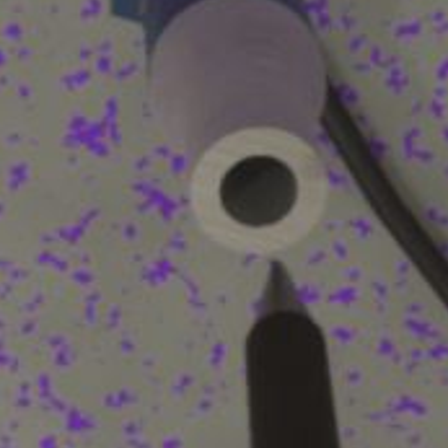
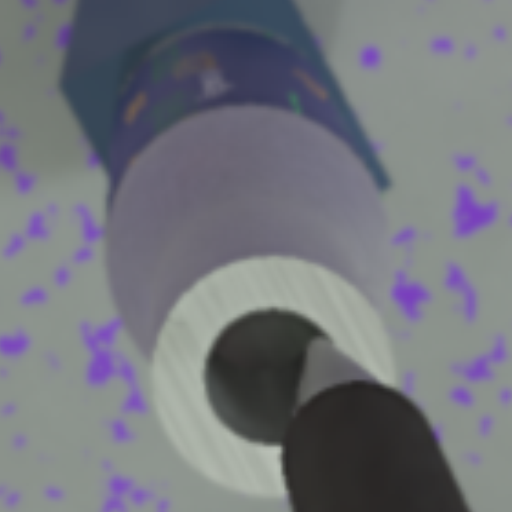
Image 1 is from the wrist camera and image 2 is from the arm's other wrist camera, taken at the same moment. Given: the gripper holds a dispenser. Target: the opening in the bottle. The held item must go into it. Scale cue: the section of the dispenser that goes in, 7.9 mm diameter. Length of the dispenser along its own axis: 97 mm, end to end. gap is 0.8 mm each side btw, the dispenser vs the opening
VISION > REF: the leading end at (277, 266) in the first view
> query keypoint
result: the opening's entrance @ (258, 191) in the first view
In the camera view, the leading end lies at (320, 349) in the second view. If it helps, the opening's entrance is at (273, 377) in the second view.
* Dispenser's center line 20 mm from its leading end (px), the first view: (285, 348)
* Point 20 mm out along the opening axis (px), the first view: (273, 264)
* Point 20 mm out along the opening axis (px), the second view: (291, 471)
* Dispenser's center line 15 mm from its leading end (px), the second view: (349, 429)
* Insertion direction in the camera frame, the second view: [0.03, -0.03, 1.00]
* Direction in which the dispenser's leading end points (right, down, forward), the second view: [0.00, -0.06, 1.00]
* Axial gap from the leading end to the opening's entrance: 10.2 mm
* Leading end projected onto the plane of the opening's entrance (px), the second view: (309, 309)
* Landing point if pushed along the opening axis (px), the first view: (269, 229)

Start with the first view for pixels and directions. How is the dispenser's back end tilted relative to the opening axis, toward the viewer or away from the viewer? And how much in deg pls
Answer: 1 degree toward

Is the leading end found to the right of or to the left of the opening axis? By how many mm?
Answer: 0.4 mm right

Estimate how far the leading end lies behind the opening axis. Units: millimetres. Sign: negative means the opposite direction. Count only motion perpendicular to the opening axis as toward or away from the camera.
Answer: 5.2

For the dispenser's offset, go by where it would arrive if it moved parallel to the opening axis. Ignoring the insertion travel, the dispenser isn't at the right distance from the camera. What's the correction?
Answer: Bring it closer to the camera.

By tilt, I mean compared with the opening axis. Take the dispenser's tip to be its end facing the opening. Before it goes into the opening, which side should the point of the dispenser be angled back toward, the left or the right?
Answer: It should be angled back toward the left.

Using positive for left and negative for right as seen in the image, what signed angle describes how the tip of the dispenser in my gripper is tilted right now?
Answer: -3°
